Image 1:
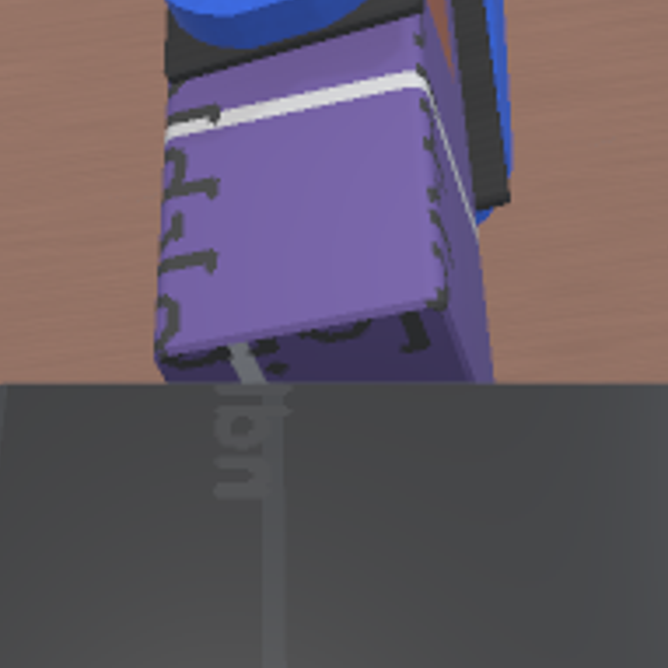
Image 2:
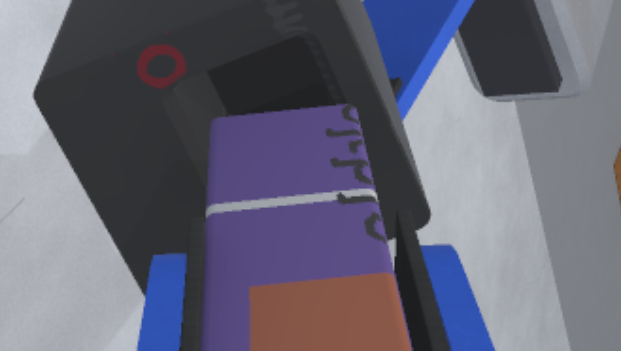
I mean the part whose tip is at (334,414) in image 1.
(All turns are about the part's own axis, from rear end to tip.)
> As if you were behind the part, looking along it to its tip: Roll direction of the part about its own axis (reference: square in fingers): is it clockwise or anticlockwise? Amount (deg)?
Anticlockwise, 4.7°

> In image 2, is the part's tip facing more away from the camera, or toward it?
Away
